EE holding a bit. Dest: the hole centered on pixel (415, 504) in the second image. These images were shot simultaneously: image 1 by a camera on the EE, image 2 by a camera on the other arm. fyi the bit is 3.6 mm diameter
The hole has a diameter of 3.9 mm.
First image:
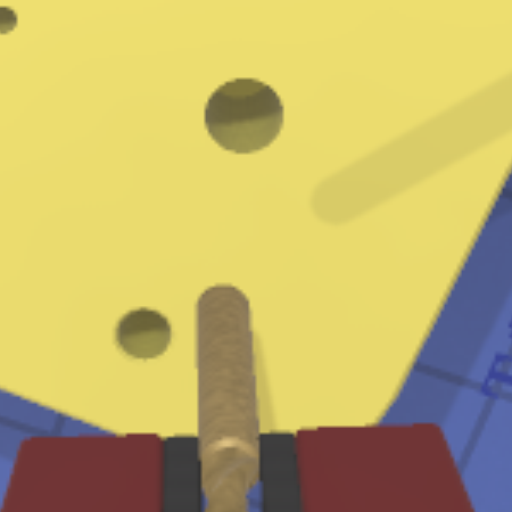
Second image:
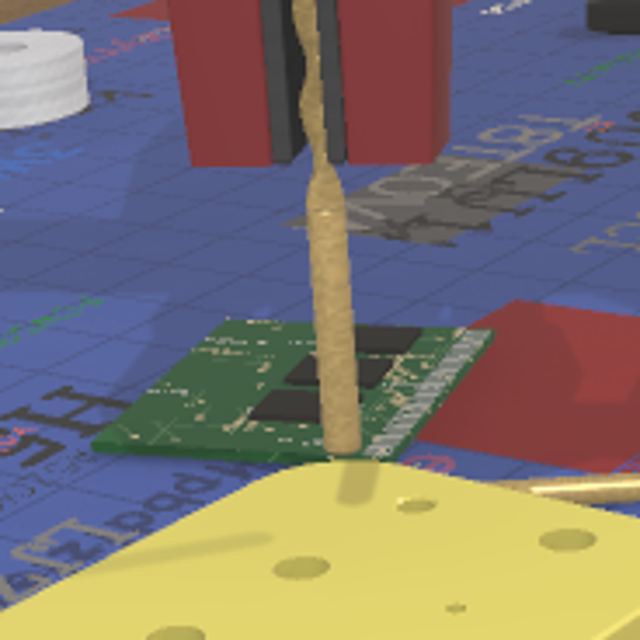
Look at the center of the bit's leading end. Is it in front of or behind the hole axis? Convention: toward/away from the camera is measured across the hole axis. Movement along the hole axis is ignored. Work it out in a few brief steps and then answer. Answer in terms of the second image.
The second image: leading end at [343, 449], hole at [415, 504]
The first image: leading end at [222, 307], hole at [144, 336]
Let g be the gap along the axis, d the offset away from the second image's camera, and s the offset to the right in the second image
s ≈ -6.7 mm
In the second image it looks 5.7 mm out along the axis: 0.92 g + 0.38 d + 0.01 s = 5.7
In the first image it looks -2.2 mm out along the axis: 0.39 g + 0.87 d + 0.29 s = -2.2
Solving: g = 7.8 mm, d = -3.8 mm
So: In front
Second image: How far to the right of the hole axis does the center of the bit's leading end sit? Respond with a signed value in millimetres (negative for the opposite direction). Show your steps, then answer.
Leading end at [343, 449], hole at [415, 504]
Gap along the axis ≈ 7.7 mm
Pushed straight in, it lands at [348, 523]
Its miss has a component of 68.6 px to the left
Scale that way ≈ 10.3 px/mm
Offset = 68.6 / 10.3 = 6.7 mm
So: -6.7
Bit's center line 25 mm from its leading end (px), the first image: [230, 476]
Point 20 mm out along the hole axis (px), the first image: [139, 461]
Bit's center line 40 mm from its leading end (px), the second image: [313, 37]
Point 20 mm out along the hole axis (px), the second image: [403, 310]
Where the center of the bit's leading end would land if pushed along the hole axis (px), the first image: [220, 265]
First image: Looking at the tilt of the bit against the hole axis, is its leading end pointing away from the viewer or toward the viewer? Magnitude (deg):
0°
